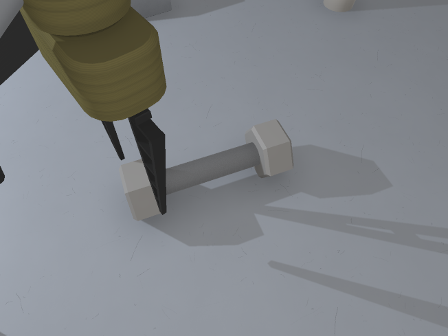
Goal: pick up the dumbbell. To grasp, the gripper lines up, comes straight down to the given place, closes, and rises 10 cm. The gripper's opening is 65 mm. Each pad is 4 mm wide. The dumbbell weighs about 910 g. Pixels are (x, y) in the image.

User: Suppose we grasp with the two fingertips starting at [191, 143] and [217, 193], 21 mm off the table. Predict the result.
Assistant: It's held firmly, and lifts cleanly.
